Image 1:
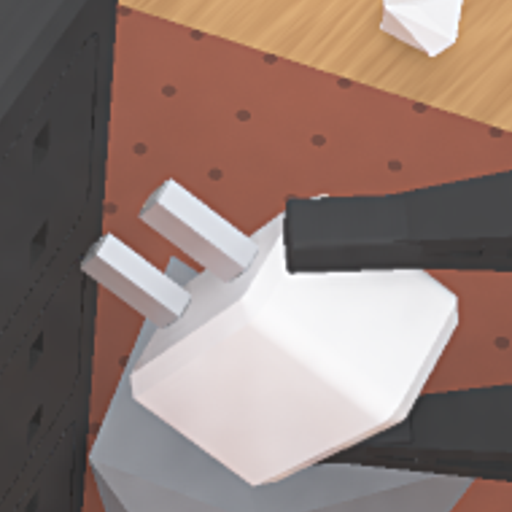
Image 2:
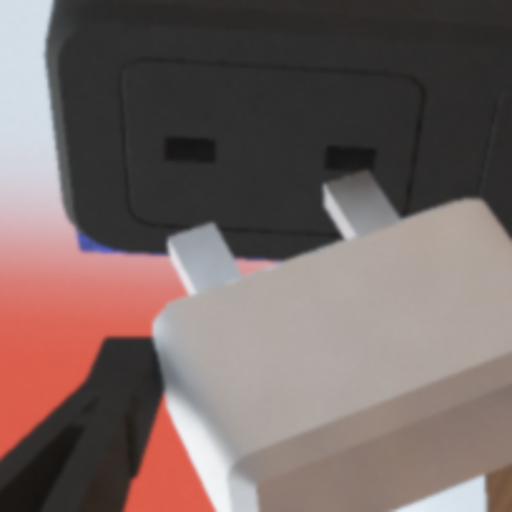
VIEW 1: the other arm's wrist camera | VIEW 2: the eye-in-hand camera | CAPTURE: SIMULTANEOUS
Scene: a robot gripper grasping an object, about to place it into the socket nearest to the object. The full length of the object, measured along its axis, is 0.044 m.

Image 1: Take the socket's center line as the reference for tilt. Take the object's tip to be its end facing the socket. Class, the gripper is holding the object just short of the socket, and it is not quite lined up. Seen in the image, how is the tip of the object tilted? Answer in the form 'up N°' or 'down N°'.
up 12°
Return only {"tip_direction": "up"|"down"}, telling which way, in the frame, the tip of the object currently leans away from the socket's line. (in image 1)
{"tip_direction": "up"}
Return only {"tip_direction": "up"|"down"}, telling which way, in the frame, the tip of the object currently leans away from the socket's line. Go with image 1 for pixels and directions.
{"tip_direction": "up"}
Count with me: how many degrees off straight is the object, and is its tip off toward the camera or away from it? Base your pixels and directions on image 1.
22 degrees, toward the camera.
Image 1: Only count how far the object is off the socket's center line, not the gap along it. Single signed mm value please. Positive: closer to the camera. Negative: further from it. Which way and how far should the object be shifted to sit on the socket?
1.1
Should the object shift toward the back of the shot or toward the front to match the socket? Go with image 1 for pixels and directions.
Toward the front
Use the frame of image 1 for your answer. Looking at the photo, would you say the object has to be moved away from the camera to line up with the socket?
No
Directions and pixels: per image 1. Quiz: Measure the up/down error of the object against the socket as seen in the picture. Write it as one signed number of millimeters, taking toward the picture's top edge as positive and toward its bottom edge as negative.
+1.3 mm
